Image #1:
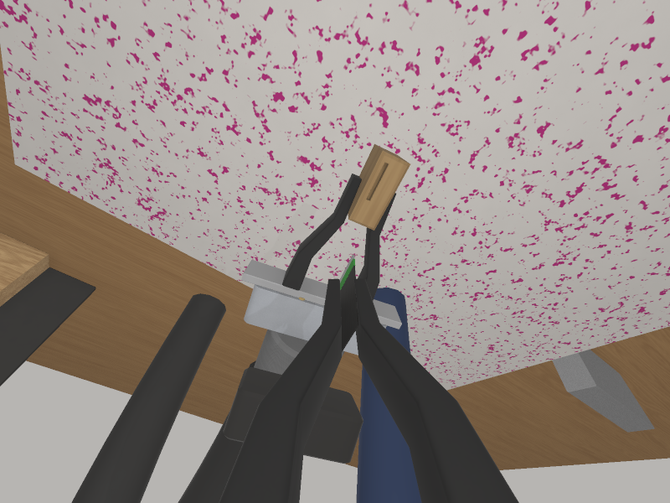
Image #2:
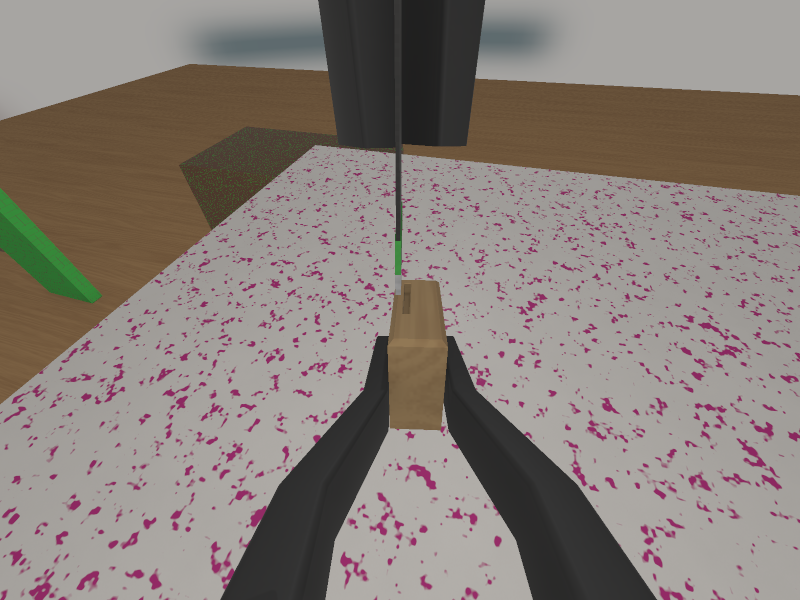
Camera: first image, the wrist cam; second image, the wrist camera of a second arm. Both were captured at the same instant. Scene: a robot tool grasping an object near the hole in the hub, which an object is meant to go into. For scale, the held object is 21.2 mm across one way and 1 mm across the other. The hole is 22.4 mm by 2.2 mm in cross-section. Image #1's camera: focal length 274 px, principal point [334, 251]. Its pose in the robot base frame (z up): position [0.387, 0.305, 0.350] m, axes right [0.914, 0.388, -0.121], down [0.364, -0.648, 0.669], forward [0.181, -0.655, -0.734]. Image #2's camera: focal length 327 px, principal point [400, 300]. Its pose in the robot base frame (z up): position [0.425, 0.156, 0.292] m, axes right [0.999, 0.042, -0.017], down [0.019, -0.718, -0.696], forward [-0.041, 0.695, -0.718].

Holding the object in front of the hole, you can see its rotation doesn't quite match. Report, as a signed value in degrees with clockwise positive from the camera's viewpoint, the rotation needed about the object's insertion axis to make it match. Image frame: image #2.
+2 degrees

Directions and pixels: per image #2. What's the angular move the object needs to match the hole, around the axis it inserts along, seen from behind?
2 degrees clockwise

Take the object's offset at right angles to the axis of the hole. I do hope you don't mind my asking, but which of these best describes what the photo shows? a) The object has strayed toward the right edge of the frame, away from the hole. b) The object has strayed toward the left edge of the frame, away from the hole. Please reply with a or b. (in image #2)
b

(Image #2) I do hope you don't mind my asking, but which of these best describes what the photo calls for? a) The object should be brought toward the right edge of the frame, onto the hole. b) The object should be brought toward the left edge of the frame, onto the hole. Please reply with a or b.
a

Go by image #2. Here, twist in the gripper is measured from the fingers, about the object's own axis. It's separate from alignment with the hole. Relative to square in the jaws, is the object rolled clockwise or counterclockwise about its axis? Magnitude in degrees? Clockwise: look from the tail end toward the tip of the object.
23° clockwise

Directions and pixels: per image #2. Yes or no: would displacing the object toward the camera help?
No

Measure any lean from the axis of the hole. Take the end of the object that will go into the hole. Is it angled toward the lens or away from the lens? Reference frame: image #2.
Away from the lens

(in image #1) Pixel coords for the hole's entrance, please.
[377, 182]

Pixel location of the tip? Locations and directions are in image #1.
[345, 270]

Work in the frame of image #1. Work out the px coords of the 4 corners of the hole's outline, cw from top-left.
[385, 162], [388, 164], [369, 201], [366, 199]

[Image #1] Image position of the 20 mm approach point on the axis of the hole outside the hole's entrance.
[382, 191]

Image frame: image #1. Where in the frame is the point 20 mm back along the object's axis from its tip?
[345, 294]

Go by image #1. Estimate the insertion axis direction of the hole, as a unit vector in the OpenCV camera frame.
[0.00, -0.45, 0.89]

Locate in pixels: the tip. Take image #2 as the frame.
[399, 267]

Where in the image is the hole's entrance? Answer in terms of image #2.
[406, 297]

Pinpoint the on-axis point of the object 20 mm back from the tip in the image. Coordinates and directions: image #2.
[398, 159]

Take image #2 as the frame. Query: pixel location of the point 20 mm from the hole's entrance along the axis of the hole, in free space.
[407, 244]

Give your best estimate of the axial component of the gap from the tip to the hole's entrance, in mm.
30

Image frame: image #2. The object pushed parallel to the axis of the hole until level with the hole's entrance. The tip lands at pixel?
[399, 381]

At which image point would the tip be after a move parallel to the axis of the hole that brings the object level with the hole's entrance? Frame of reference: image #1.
[343, 245]
